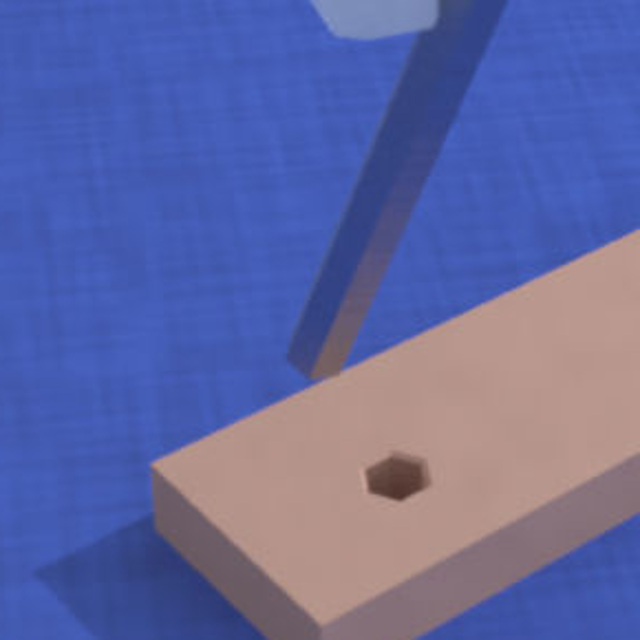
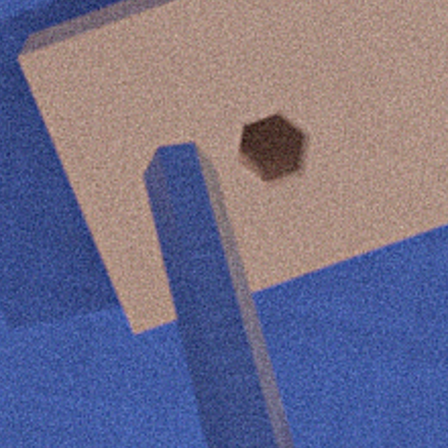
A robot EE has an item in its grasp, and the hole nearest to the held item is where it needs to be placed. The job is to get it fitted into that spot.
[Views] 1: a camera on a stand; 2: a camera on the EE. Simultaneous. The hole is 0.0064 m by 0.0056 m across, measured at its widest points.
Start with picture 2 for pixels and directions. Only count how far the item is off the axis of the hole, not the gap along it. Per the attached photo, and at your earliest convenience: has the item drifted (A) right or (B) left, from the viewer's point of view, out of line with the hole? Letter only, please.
B

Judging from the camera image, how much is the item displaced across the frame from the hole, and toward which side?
7.5 mm toward the left

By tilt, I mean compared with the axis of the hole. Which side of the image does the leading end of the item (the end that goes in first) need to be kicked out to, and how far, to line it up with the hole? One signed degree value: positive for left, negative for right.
-13°

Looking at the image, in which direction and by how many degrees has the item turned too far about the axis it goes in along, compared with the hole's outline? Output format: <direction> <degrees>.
clockwise 16

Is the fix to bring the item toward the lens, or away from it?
Away from the lens, 1.3 mm.

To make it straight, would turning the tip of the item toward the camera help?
No

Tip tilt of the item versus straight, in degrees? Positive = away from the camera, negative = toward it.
-15°

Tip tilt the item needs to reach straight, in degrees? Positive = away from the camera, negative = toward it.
+15°
